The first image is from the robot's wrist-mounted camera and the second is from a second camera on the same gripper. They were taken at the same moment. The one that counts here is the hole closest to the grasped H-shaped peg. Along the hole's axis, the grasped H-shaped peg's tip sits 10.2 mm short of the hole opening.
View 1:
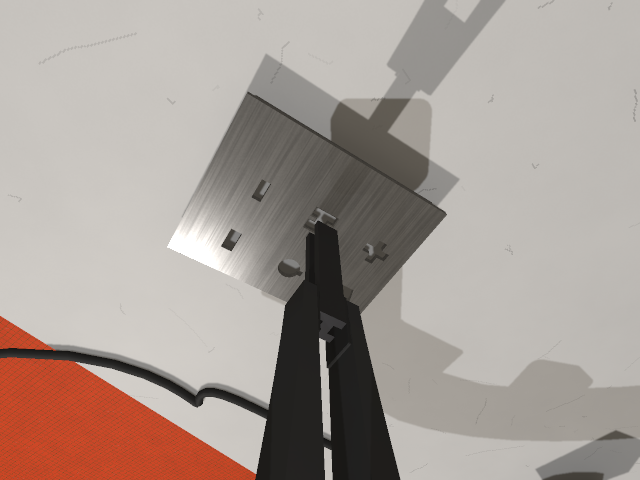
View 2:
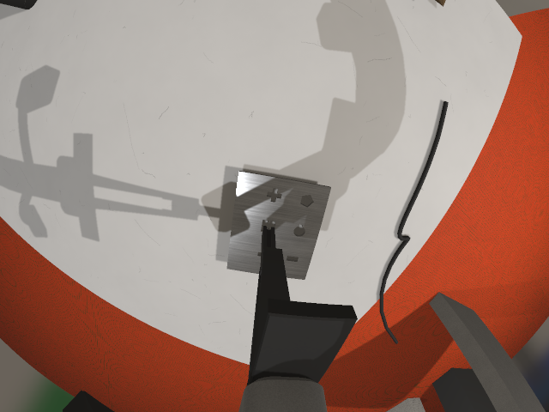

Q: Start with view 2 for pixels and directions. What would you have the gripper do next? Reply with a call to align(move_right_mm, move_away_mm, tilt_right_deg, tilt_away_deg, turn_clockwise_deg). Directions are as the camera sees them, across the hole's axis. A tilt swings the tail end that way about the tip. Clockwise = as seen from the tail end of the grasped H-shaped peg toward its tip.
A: align(0.0, 0.0, -1, 0, 0)
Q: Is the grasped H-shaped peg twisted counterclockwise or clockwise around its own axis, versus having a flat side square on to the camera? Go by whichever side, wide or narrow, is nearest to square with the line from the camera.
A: Clockwise
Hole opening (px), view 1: x=321, y=223
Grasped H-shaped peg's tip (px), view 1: x=321, y=233
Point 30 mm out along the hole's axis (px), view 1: x=322, y=257
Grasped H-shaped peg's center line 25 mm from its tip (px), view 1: x=322, y=265
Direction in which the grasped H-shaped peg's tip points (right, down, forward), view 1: [-0.02, -0.52, 0.85]
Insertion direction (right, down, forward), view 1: [-0.02, -0.52, 0.86]
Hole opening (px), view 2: x=268, y=226
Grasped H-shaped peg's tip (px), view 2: x=268, y=231
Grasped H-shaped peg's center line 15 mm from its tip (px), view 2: x=268, y=239
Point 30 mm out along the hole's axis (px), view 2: x=268, y=241
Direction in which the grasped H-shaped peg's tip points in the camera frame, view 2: [-0.01, -0.36, 0.93]
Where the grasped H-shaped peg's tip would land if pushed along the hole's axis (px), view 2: x=268, y=226
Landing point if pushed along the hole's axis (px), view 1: x=321, y=223
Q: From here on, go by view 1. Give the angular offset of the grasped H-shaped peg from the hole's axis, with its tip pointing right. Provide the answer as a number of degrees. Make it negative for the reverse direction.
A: 0
